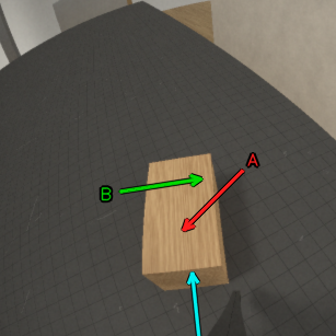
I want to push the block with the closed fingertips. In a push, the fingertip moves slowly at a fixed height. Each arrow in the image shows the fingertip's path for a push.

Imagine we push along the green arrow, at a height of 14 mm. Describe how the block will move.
It slides, and turns clockwise by about 35° (seen from above).

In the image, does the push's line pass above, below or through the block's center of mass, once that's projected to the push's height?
Above it

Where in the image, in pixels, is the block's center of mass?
(185, 221)

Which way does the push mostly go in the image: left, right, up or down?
right

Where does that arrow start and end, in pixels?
From (121, 191) to (200, 178)
